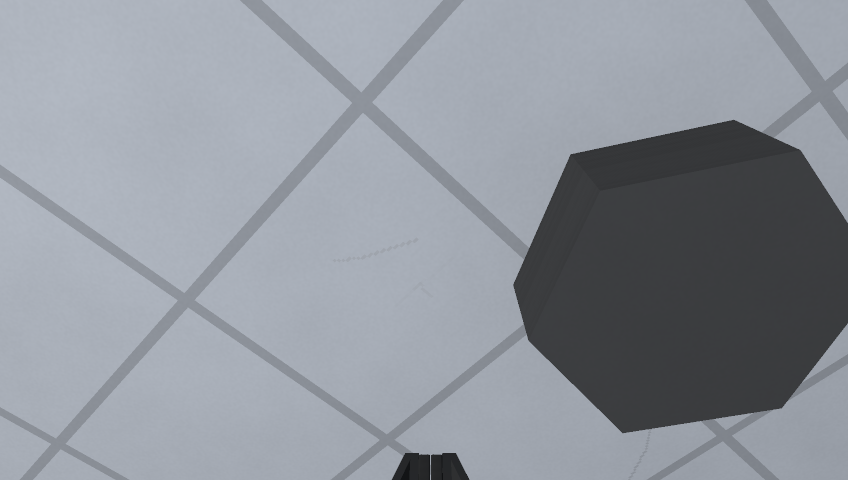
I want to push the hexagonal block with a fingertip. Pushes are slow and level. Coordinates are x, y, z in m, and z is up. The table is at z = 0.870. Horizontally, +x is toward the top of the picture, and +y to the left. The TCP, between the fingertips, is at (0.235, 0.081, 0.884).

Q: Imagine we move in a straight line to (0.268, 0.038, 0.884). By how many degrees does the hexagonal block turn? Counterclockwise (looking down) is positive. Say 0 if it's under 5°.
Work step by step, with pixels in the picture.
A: The push goes from (430, 467) to (666, 337).
In the picture, it goes mostly right.
The center of mass is at (676, 281). Projected to the push's height, it's at (688, 295).
The push's line passes below the center of mass.
Pushing right, below the center of mass, turns it counterclockwise.
Answer: 16
